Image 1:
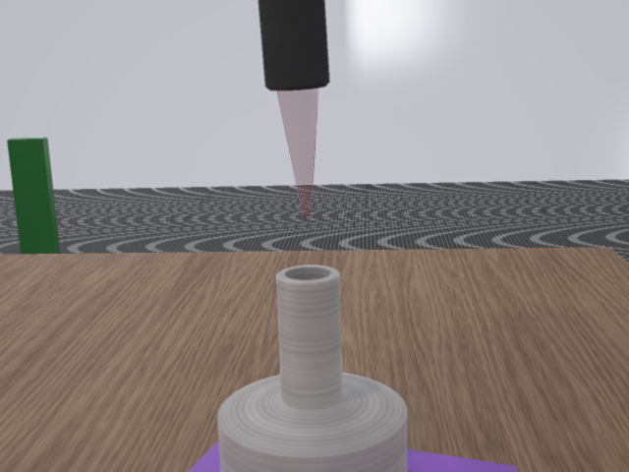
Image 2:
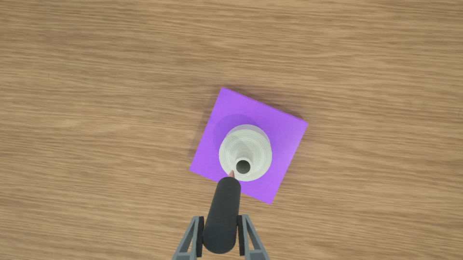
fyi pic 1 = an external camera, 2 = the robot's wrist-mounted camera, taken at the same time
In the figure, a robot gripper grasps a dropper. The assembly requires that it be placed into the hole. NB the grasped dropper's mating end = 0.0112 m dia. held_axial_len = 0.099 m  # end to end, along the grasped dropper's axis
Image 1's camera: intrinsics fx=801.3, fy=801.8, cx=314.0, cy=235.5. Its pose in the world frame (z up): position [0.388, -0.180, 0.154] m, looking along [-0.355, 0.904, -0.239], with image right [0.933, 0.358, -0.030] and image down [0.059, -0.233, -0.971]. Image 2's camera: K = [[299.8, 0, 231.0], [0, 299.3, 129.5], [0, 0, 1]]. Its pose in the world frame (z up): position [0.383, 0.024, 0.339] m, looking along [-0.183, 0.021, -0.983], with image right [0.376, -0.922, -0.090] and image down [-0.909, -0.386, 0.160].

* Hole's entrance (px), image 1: (307, 273)
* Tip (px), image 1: (307, 215)
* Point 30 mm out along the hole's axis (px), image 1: (304, 160)
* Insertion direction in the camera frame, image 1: [0.03, 0.97, 0.24]
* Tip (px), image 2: (232, 171)
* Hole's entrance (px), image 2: (243, 167)
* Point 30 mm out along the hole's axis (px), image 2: (241, 178)
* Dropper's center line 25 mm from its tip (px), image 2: (230, 182)
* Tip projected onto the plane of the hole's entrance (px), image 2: (233, 166)
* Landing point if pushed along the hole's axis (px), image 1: (308, 265)
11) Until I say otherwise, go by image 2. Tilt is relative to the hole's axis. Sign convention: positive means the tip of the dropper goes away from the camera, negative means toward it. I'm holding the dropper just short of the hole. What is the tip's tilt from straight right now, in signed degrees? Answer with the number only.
-2
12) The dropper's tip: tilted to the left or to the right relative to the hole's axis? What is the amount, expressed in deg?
2° left
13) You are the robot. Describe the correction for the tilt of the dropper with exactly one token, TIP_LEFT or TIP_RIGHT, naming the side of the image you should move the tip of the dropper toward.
TIP_RIGHT
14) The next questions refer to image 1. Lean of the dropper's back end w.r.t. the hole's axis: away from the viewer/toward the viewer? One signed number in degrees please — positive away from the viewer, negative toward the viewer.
-1
